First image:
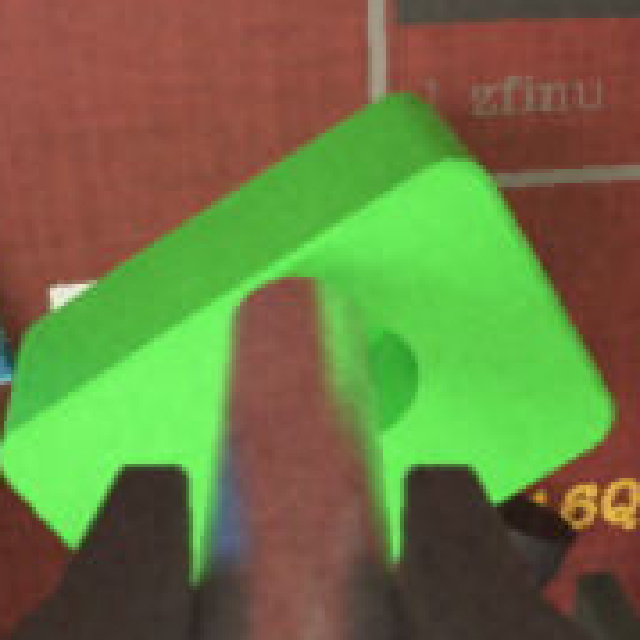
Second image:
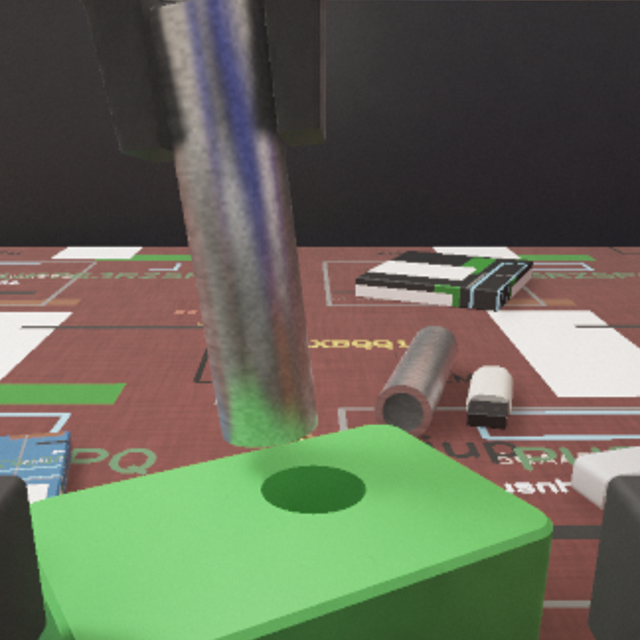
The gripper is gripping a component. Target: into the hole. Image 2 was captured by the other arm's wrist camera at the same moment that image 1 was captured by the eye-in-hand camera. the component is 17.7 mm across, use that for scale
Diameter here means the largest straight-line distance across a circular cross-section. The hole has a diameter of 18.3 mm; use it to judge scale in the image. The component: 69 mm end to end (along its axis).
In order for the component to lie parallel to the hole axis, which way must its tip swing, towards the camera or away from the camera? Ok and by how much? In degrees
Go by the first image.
Towards, 2°
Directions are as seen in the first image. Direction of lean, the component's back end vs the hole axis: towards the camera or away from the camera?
Towards
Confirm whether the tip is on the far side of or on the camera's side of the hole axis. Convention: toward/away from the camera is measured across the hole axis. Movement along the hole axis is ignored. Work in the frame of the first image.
Camera's side
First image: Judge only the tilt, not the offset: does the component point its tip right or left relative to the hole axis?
Right
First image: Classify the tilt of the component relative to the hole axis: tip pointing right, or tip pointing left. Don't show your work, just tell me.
Right
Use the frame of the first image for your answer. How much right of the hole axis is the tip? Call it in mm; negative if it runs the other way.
-5
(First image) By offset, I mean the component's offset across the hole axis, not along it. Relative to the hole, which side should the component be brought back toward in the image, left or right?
Right
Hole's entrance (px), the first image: x=352, y=384
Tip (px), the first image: x=296, y=341
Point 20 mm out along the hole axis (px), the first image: x=379, y=465
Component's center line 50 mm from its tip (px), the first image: x=296, y=605
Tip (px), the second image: x=270, y=427
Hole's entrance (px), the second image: x=313, y=488
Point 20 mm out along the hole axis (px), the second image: x=313, y=379
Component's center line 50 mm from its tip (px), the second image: x=227, y=137
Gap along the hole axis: 7 mm
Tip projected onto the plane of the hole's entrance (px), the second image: x=270, y=461
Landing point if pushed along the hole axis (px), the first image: x=290, y=317
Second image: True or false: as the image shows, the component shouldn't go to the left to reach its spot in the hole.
True
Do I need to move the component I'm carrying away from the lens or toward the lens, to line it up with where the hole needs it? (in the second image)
I need to move it toward the lens.
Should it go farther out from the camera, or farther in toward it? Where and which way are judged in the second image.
Farther in toward the camera, 11 mm.
